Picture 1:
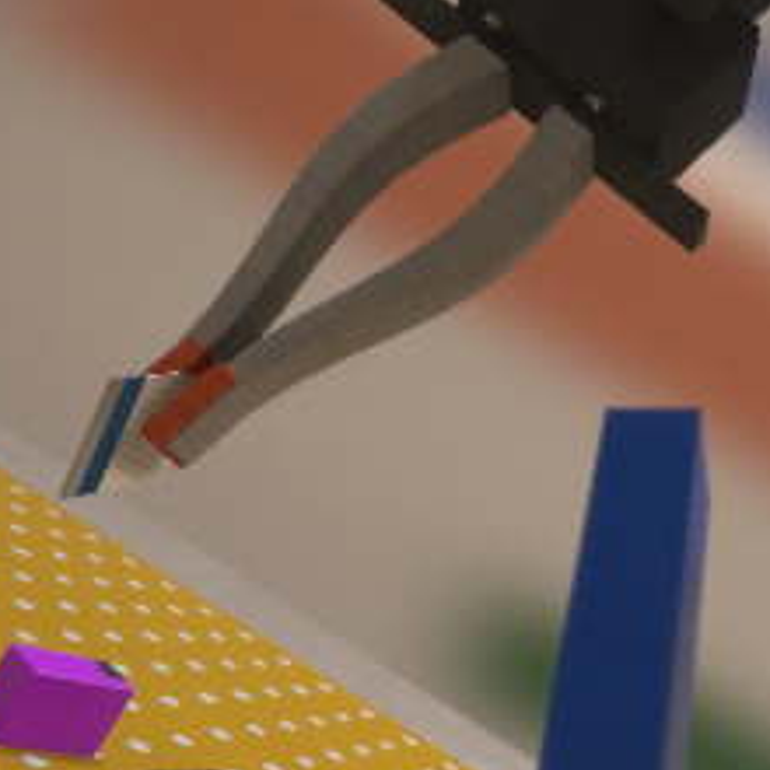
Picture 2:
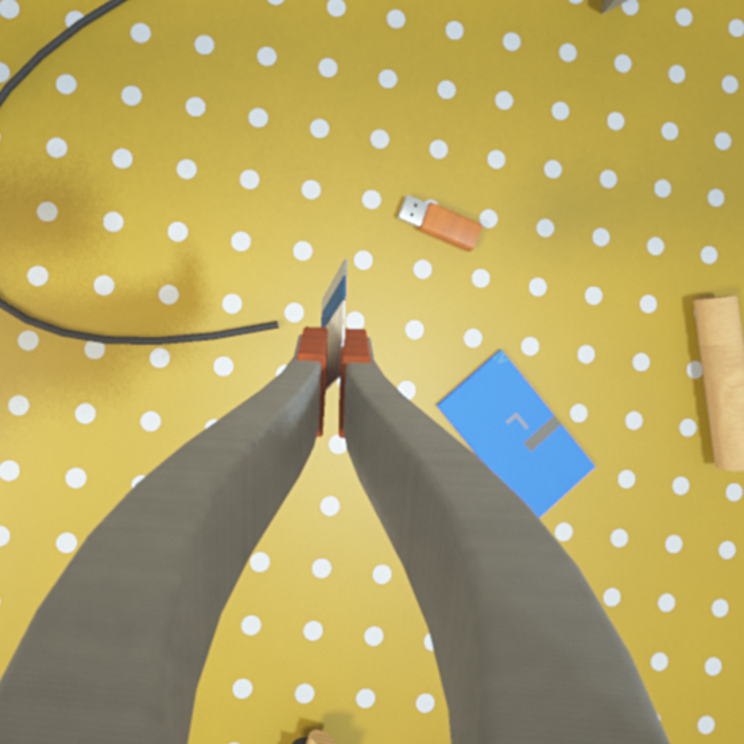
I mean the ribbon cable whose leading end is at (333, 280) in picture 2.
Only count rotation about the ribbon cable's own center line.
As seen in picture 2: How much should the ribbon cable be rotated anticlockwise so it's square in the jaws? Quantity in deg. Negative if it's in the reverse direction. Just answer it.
+11
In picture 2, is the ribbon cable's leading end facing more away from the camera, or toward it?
Away
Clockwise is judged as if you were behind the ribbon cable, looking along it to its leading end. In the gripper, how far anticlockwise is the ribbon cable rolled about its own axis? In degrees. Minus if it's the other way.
-11
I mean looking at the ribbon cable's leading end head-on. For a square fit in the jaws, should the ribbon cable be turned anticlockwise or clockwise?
Clockwise
